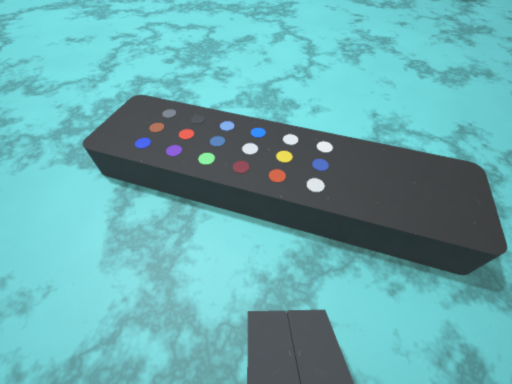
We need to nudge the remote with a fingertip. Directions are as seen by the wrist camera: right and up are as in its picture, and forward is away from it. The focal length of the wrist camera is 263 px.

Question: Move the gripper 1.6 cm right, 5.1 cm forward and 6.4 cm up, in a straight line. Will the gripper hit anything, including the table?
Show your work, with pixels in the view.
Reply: Path of the gripper's tip: (285, 334) to (305, 148)
Height above the table: 1.1 cm to 1.1 cm
After 3.6 cm, a finger hits the remote at (325, 210).
Answer: Yes

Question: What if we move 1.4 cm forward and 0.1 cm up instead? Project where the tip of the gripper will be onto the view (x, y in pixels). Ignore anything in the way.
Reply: (281, 310)

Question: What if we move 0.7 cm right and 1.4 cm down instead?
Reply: (308, 380)
